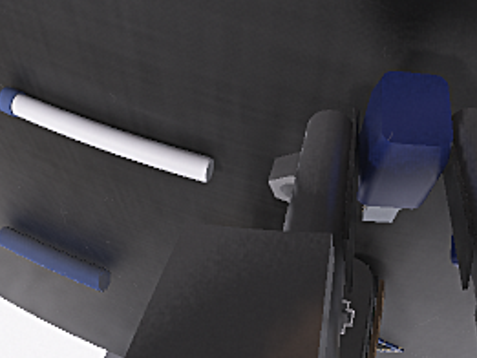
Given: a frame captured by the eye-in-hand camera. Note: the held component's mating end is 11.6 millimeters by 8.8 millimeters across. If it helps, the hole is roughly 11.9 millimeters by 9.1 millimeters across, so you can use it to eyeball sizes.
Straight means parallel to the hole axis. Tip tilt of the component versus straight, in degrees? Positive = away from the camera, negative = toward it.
+7°

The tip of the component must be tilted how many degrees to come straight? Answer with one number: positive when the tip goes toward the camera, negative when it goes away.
+7°
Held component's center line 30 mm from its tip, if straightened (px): x=376, y=120
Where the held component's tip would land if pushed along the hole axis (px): x=377, y=303

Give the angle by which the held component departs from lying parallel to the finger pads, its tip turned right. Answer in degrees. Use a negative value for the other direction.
-10
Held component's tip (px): x=377, y=199
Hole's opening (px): x=335, y=315

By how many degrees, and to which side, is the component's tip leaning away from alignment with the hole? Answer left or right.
9 degrees, left

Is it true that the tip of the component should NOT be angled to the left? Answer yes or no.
yes

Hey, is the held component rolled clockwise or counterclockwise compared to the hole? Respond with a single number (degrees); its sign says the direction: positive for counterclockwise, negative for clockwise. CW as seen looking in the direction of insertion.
+8

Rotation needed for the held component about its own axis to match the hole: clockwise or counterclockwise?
Clockwise
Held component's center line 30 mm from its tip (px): x=405, y=135

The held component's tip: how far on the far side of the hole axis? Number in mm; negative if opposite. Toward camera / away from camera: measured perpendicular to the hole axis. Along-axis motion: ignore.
+3.1
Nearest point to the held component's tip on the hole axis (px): x=310, y=217
